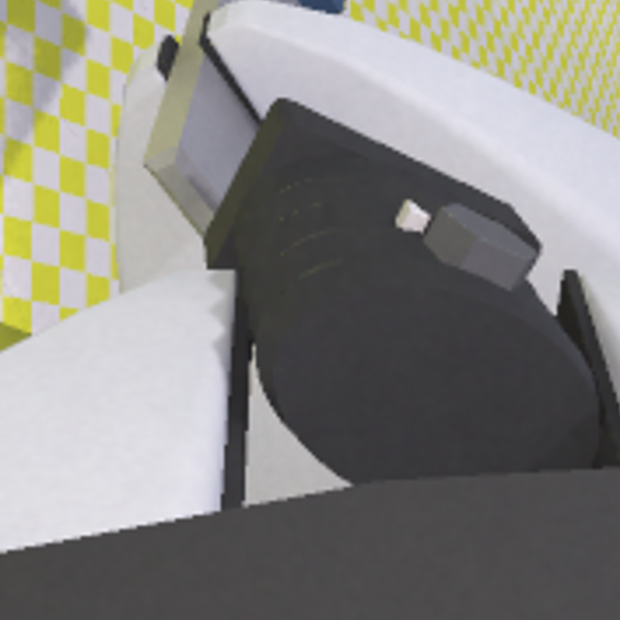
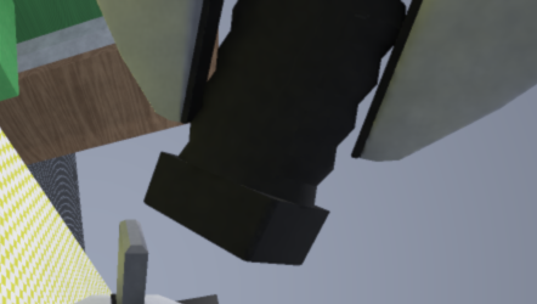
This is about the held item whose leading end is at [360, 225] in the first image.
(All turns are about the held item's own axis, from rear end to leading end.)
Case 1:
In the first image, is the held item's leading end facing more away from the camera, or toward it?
Away
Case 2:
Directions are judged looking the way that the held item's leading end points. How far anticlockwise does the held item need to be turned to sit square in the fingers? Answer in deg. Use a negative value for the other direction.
+26.5
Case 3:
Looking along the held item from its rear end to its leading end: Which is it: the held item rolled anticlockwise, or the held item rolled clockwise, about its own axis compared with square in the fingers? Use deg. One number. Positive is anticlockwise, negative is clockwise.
-26.5
